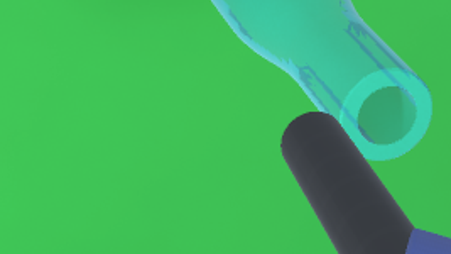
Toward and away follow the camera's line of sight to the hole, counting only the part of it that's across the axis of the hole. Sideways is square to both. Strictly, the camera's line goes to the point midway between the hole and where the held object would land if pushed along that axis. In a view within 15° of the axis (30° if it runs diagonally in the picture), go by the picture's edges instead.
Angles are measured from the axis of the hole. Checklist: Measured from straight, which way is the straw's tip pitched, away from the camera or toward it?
The tip is pitched 5° away from the camera.
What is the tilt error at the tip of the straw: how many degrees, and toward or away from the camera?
5° away from the camera
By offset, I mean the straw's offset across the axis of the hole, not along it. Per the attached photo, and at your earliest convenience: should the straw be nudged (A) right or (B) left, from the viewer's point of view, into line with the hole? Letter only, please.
A
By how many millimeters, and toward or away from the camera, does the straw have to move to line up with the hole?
19 mm away from the camera.
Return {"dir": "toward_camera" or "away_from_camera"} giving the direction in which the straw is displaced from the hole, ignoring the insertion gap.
{"dir": "toward_camera"}
